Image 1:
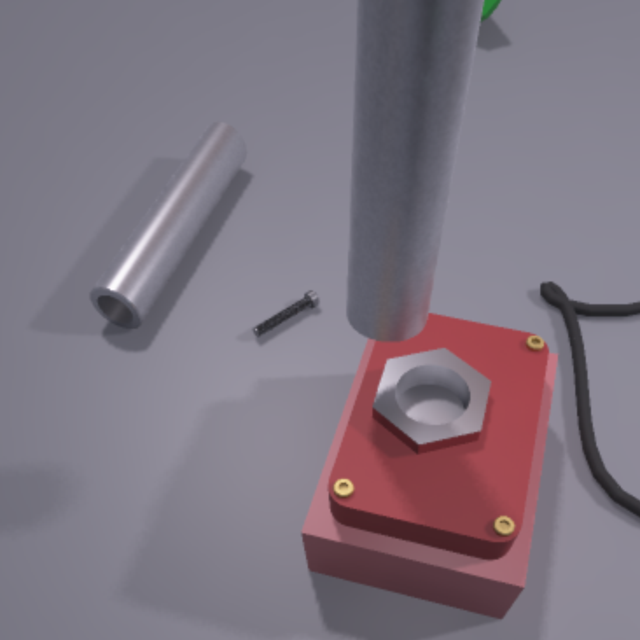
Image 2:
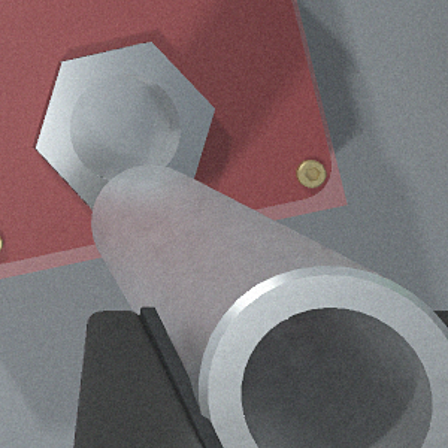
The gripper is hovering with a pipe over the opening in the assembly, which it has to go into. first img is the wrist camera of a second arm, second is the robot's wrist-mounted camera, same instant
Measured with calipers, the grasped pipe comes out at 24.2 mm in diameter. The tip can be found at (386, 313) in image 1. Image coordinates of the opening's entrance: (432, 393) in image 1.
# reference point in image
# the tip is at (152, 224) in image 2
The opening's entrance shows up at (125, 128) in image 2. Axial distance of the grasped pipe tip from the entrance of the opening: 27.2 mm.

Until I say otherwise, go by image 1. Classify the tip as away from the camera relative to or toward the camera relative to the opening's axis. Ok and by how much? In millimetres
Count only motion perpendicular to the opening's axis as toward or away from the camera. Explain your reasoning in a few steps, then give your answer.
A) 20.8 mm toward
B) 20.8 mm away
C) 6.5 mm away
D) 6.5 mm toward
Tip at (386, 313), opening at (432, 393)
Gap along the axis ≈ 27.2 mm
Pushed straight in, it lands at (383, 373)
Its miss has a component of 15.4 px away from the camera
Scale that way ≈ 2.37 px/mm
Offset = 15.4 / 2.37 = 6.5 mm
Answer: C
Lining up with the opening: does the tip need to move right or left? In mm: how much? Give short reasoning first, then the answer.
Tip at (386, 313), opening at (432, 393)
Gap along the axis ≈ 27.2 mm
Pushed straight in, it lands at (383, 373)
Its miss has a component of 51.0 px left
Scale that way ≈ 3.0 px/mm
Offset = 51.0 / 3.0 = 17.0 mm
Answer: Right, 17.0 mm
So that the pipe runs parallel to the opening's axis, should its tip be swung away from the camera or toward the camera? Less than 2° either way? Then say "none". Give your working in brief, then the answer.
Tip at (386, 313)
50 mm back along its center line: (405, 140)
If it were straight, that would be at (396, 149)
The difference has a component of 11.1 px away from the camera
At about 2.67 px/mm, that's 11.1 / 2.67 = 4.2 mm
Its tail end leans asin(4.2 / 50) = 5° that way, so its tip points toward the camera
Answer: Away
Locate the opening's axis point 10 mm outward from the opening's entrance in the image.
(436, 374)
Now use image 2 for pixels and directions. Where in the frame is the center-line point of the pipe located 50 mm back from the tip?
(193, 263)
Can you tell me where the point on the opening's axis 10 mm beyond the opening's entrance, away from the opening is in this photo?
(134, 130)
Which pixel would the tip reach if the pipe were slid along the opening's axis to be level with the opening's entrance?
(125, 209)
